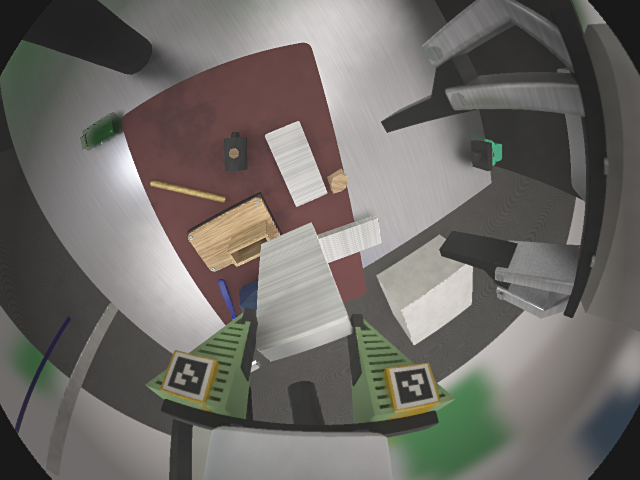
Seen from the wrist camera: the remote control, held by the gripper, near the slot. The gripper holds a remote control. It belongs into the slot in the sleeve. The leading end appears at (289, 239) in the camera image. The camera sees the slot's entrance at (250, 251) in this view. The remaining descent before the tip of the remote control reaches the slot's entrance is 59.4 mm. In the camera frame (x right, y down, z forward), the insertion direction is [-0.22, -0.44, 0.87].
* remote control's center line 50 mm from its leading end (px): (294, 279)
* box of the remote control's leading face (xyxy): [263, 223, 315, 254]
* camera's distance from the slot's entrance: 24.4 cm
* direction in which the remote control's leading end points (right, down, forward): [-0.18, -0.47, 0.86]
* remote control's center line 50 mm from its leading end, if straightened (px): (298, 277)
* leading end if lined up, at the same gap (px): (248, 284)
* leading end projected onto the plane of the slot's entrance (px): (283, 213)
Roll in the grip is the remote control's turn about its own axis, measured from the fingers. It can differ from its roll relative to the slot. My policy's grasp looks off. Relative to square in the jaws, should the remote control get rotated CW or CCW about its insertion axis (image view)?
CW
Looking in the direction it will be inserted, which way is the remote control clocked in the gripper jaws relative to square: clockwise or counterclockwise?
Counterclockwise
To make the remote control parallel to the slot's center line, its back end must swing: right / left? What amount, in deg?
right, 2 degrees
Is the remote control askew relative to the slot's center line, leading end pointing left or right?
right
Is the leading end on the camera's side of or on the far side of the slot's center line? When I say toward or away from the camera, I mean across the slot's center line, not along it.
camera's side
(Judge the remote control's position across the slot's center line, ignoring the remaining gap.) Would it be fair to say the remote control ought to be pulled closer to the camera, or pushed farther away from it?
pushed
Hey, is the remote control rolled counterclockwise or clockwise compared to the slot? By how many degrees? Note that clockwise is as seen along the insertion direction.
0 degrees
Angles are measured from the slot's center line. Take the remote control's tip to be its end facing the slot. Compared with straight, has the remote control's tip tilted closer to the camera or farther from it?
Closer to the camera.
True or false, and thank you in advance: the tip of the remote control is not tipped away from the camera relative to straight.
True
